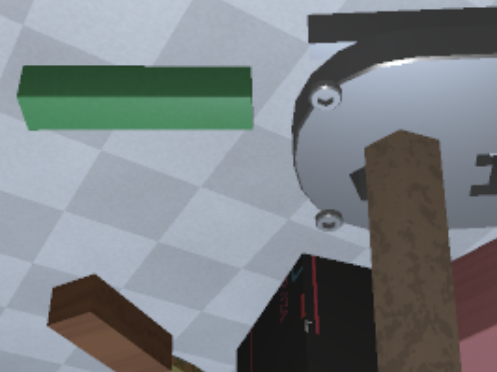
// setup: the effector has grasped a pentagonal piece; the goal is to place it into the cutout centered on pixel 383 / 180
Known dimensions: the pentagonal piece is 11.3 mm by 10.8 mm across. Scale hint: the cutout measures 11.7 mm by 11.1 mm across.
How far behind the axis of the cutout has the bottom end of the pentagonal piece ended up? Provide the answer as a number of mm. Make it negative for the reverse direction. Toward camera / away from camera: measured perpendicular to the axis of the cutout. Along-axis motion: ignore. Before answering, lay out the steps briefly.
Leading end at (402, 149), cutout at (383, 180)
Gap along the axis ≈ 5.3 mm
Pushed straight in, it lands at (398, 125)
Its miss has a component of 52.5 px toward the viewer
Scale that way ≈ 4.27 px/mm
Offset = 52.5 / 4.27 = 12.3 mm
So: -12.3
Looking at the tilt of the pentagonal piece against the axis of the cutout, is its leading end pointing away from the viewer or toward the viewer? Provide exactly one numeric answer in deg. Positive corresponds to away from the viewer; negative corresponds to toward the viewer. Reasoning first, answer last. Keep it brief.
If it were straight, the pentagonal piece would be seen about 47° from end-on
It's seen about 60° from end-on
Its rear end leans 60 - 47 = 13° away from the viewer, so its leading end points toward the viewer
So: -13
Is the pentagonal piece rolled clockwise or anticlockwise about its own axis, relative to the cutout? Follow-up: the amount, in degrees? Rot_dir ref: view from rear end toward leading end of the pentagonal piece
anticlockwise, 7°
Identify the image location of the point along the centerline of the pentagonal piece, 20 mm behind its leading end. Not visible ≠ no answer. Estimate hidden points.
(411, 271)
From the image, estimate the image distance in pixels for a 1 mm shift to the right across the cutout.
6.0
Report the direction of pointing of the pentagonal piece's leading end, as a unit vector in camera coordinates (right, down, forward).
[-0.05, -0.94, 0.33]
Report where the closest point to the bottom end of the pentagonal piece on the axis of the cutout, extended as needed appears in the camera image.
(386, 204)
